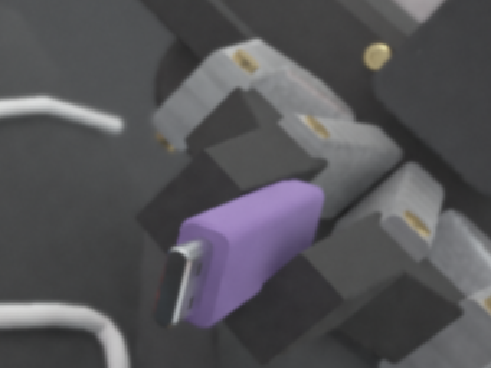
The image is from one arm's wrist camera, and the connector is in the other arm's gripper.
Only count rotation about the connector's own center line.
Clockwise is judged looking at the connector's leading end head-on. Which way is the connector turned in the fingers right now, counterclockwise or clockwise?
Counterclockwise
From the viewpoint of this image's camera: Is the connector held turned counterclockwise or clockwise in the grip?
Counterclockwise
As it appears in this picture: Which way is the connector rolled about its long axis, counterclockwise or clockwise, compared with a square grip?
Counterclockwise
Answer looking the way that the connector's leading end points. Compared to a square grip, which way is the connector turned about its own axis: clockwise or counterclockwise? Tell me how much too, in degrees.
30.6° clockwise
